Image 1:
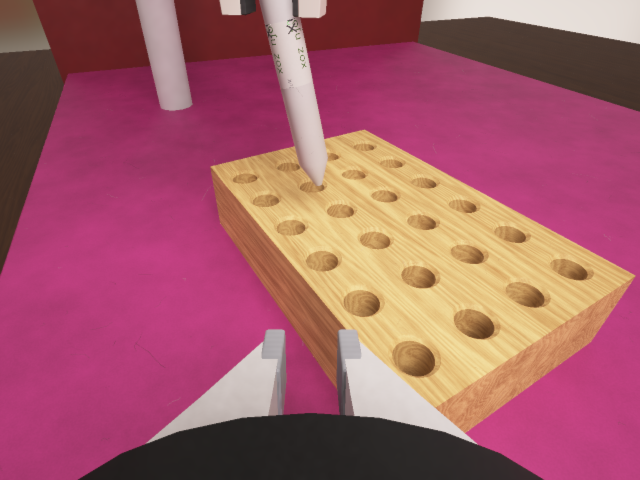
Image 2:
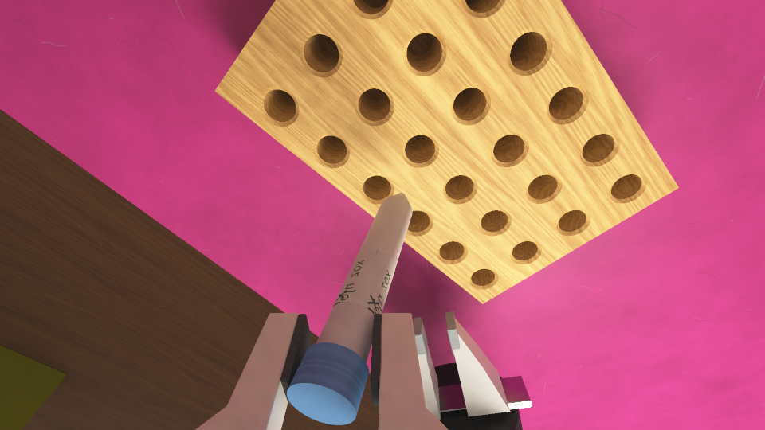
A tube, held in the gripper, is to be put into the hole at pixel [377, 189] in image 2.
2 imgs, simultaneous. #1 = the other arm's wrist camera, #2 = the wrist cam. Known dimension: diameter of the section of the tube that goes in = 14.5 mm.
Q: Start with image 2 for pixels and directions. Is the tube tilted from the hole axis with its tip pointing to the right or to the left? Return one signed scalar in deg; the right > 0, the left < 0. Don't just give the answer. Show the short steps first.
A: Tip at (401, 196)
50 mm back along its center line: (375, 265)
If it were straight, that would be at (405, 268)
The difference has a component of 30.2 px to the left
At about 2.82 px/mm, that's 30.2 / 2.82 = 10.7 mm
Its tail end leans asin(10.7 / 50) = 12° that way, so its tip points to the right
Answer: 12

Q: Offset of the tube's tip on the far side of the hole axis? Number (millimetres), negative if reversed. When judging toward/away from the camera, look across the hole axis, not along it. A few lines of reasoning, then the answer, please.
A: Image 2: tip at (401, 196), hole at (377, 189)
Image 1: tip at (318, 184), hole at (290, 225)
Let g be the gap along the axis, d the offset away from image 2's camera, and s the offset to the right in image 2
s ≈ 12.6 mm
In image 2 it looks 2.1 mm out along the axis: 0.5 g + 0.86 d - 0.06 s = 2.1
In image 1 it looks 20.2 mm out along the axis: 0.82 g - 0.54 d - 0.19 s = 20.2
Solving: g = 21.5 mm, d = -9.2 mm
Answer: -9.2

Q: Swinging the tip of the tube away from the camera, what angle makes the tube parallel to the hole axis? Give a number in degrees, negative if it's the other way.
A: 0
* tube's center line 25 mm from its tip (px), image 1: (308, 137)
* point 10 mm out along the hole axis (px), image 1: (290, 209)
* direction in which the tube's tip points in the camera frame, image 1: [0.21, 0.82, 0.54]
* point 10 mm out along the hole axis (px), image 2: (376, 199)
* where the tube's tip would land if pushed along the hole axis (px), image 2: (400, 174)
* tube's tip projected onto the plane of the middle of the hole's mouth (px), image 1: (318, 219)

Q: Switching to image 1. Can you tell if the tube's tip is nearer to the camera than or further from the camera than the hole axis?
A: further

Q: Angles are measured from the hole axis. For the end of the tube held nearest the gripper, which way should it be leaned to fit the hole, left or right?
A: right

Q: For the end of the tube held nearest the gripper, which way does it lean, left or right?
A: left
